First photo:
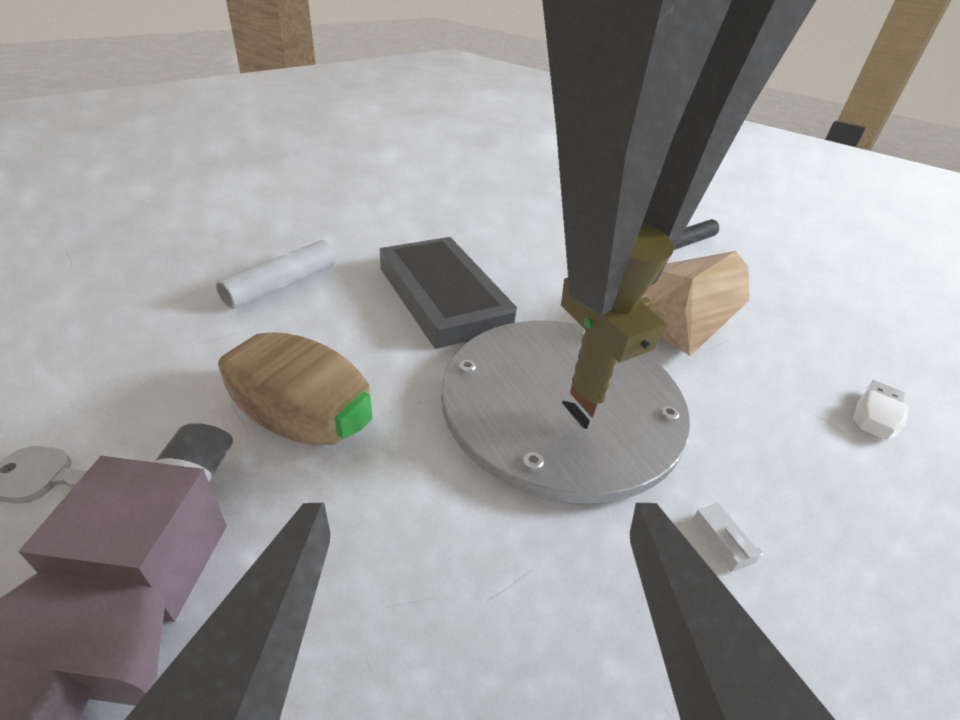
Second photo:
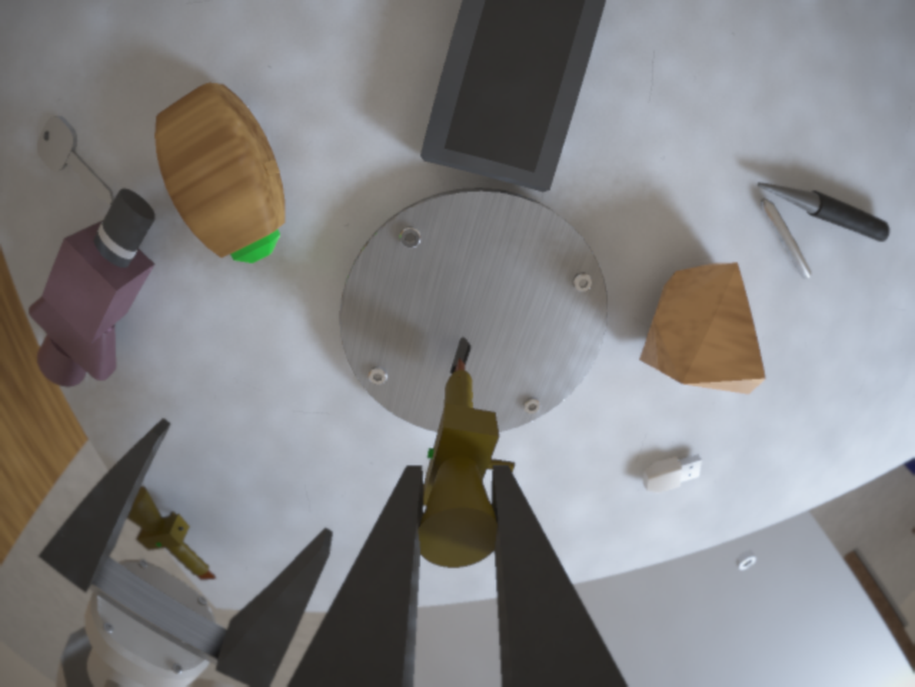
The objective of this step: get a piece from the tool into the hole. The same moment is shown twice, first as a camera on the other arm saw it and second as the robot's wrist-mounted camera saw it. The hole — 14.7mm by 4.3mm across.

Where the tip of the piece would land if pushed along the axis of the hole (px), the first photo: (579, 419)
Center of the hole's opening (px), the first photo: (577, 413)
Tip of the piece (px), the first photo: (583, 404)
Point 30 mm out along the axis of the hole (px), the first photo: (595, 347)
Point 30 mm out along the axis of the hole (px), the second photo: (468, 408)
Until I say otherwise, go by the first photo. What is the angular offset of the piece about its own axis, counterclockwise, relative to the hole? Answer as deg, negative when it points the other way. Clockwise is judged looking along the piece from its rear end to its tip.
3
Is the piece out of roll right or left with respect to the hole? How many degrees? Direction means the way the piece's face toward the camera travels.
3° right
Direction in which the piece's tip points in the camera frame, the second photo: [0.01, -0.50, 0.86]
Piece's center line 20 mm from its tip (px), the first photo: (595, 362)
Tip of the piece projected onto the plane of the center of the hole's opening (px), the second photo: (457, 363)
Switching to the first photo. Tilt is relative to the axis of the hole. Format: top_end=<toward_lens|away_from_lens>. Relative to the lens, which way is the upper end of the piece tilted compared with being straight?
top_end=toward_lens
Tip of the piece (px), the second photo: (458, 374)
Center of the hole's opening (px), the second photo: (461, 356)
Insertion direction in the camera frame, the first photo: [-0.07, 0.77, 0.64]
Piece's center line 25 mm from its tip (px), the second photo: (458, 423)
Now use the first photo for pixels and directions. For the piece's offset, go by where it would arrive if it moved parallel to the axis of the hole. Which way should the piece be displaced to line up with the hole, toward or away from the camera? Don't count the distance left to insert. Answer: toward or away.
away
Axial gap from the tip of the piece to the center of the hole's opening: 7.3 mm
